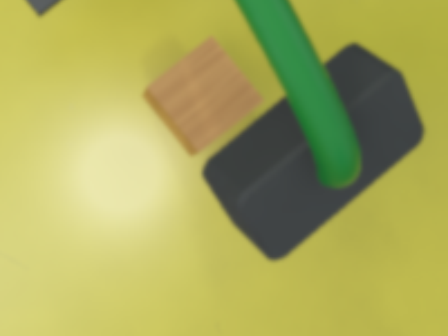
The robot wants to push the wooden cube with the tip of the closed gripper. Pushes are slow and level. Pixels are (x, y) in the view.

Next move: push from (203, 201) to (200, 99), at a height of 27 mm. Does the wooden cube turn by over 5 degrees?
Yes
